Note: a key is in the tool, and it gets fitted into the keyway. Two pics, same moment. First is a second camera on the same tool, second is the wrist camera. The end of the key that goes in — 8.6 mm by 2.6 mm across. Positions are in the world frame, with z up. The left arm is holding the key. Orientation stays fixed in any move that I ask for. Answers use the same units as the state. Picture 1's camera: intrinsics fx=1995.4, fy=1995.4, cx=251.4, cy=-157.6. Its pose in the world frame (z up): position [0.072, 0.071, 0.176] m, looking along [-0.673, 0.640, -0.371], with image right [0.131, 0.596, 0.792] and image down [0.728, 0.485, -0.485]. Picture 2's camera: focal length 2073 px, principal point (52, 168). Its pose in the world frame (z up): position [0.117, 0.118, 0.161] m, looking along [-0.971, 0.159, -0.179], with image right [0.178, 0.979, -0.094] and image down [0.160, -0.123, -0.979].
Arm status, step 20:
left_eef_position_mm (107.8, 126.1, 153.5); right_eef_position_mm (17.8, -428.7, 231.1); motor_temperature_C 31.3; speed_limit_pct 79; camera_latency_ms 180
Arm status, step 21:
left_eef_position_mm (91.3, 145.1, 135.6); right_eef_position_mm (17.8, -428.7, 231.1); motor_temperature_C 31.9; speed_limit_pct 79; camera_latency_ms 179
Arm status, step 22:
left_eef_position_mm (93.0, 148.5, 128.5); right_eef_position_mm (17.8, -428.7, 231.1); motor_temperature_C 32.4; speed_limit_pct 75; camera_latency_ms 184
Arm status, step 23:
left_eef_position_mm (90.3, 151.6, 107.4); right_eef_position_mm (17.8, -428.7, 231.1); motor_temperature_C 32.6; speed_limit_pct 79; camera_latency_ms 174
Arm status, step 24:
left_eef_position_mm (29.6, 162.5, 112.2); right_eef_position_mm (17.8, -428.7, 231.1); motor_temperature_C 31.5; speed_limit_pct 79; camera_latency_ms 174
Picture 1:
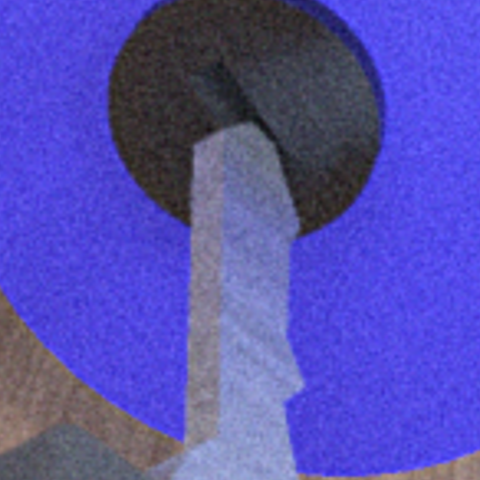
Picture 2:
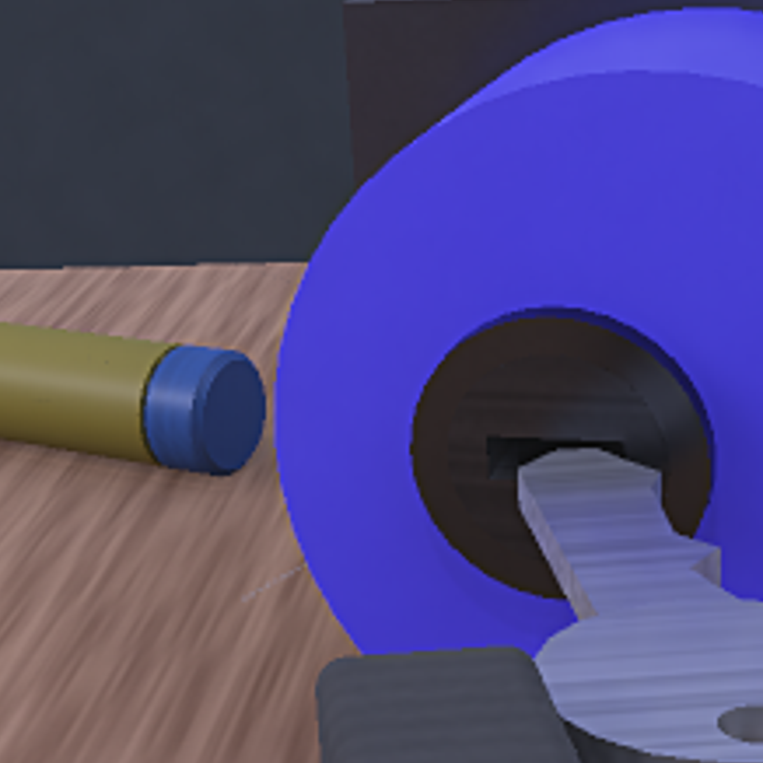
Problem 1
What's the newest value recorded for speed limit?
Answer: 79%
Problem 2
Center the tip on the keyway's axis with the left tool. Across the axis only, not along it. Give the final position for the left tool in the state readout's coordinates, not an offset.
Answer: (28.8, 161.3, 112.4)
